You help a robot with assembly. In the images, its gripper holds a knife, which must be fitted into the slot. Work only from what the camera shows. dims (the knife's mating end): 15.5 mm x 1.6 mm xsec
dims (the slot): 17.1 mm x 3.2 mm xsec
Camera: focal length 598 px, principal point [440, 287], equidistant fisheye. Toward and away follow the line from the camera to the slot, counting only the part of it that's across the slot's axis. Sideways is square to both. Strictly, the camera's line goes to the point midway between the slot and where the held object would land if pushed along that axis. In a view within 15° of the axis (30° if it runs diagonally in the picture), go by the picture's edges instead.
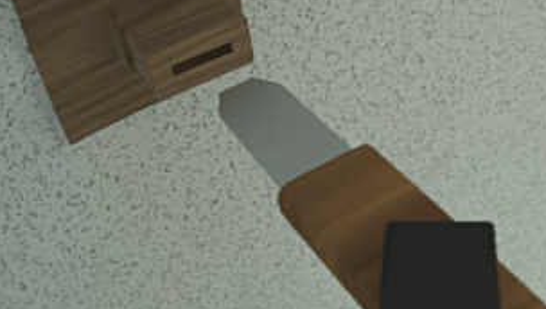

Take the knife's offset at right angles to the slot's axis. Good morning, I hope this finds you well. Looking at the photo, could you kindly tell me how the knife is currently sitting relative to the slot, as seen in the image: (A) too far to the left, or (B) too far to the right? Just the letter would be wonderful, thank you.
B
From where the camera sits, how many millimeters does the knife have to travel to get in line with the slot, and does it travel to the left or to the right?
1.3 mm, to the left
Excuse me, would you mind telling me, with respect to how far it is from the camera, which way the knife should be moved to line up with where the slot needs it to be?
Farther from the camera
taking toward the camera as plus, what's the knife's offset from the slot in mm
+1.1 mm
